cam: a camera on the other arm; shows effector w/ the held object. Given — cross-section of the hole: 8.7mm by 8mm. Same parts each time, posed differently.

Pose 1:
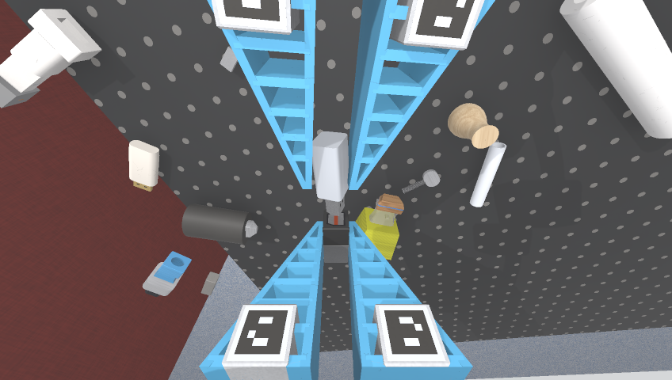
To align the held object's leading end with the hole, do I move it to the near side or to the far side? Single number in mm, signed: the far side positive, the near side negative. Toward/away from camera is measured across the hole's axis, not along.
-2

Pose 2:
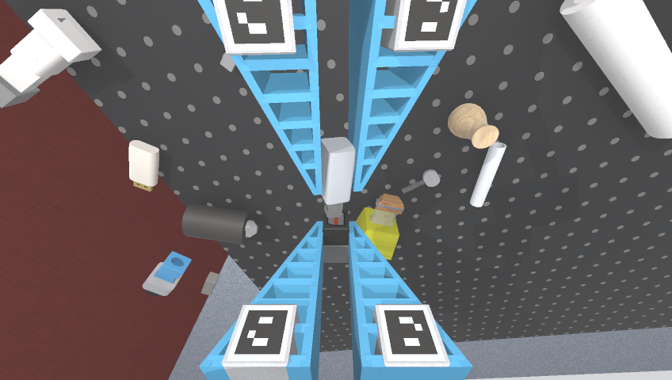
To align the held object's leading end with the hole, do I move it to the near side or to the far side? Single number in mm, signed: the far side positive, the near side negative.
-3

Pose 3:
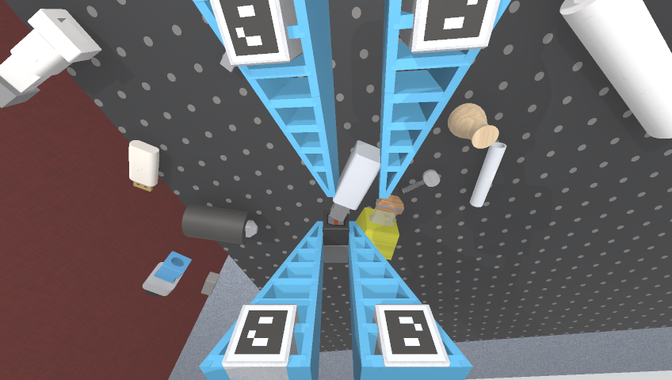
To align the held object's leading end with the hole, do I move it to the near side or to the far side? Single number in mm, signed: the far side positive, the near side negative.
-1

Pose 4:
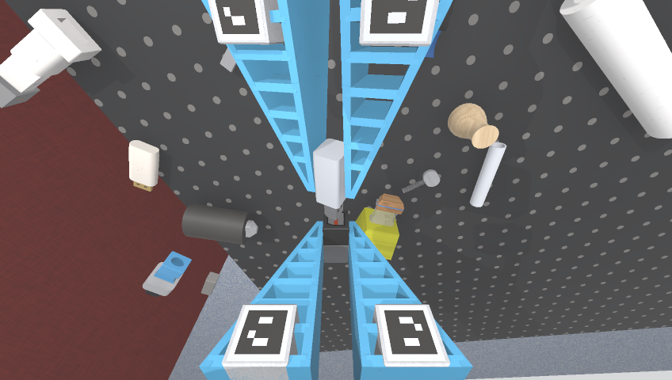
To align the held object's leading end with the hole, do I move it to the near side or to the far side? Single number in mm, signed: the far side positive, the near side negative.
-3

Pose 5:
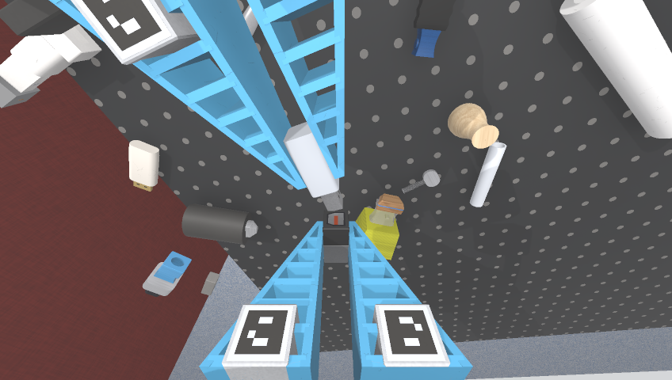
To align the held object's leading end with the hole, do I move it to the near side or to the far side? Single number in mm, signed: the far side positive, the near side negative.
+4

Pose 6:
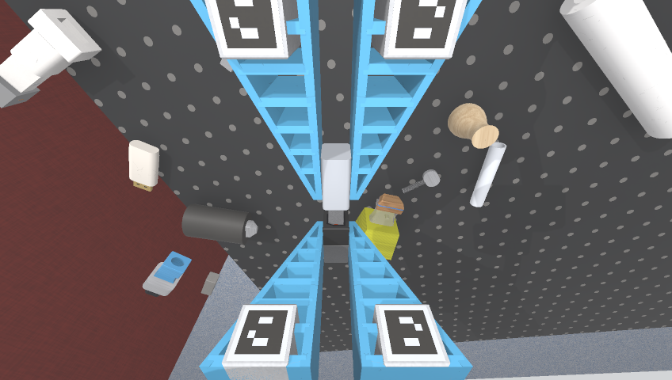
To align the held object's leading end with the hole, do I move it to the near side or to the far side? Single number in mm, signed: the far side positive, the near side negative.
0

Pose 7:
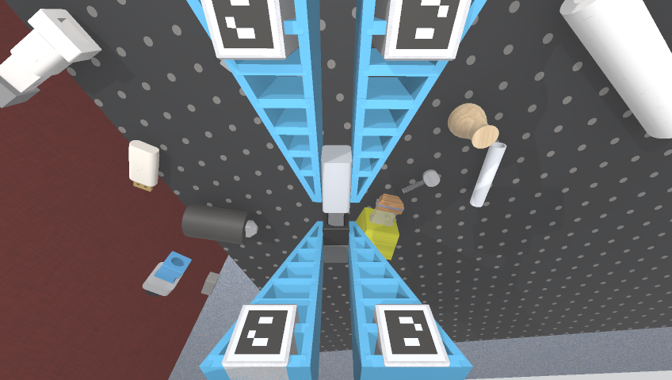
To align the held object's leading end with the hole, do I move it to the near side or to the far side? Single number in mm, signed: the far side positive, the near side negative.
+1

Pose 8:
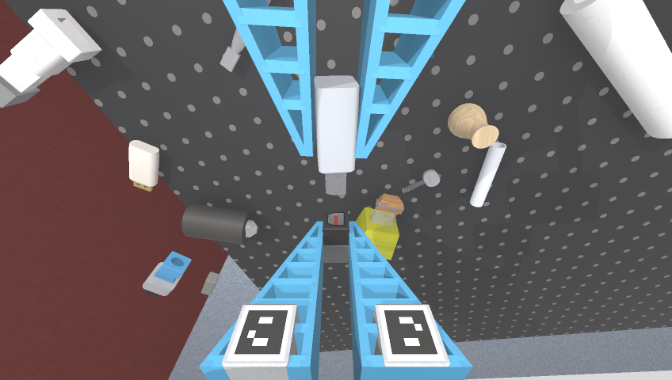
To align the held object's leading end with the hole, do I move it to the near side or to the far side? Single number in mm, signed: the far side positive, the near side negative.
+13
